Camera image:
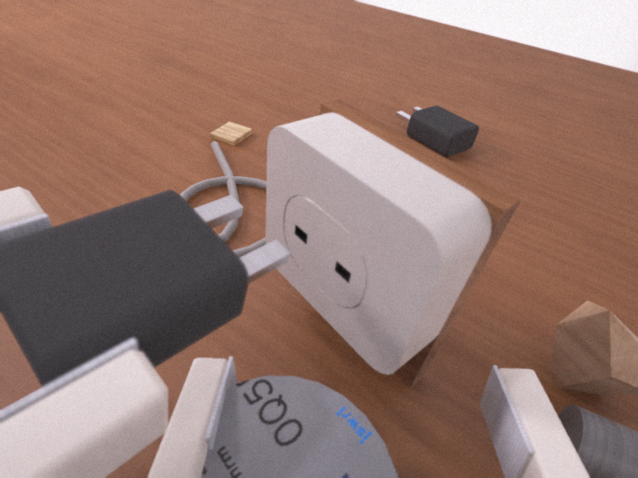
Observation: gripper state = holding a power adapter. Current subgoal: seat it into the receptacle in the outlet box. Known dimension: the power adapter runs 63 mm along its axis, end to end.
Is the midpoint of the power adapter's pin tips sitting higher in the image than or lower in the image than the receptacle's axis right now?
higher
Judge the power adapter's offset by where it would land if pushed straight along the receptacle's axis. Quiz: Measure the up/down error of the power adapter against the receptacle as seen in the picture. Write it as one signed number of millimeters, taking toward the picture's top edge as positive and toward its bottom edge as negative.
+15.7 mm
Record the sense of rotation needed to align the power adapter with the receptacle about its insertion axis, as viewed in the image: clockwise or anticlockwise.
anticlockwise
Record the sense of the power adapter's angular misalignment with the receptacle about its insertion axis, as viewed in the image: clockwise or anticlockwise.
clockwise
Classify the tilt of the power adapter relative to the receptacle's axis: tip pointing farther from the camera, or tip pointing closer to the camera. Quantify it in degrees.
farther, 7°
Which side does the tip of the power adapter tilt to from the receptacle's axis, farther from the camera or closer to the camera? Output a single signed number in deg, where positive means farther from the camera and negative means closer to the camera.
7
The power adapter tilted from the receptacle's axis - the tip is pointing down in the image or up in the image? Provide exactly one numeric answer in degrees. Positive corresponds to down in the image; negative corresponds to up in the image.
-2
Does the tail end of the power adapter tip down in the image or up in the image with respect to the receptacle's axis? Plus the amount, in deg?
down, 2°
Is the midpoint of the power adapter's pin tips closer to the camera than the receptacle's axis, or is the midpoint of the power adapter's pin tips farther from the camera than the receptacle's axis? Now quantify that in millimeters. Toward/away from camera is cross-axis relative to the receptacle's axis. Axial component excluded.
closer, 3.9 mm
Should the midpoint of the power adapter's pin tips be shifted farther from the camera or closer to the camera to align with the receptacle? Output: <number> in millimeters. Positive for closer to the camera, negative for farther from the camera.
-3.9
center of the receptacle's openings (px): (320, 252)
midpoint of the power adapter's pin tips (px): (259, 226)
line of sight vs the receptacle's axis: 58°
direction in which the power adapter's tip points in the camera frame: [0.68, -0.37, 0.63]
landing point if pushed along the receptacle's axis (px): (306, 207)
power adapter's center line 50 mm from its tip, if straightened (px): (80, 301)
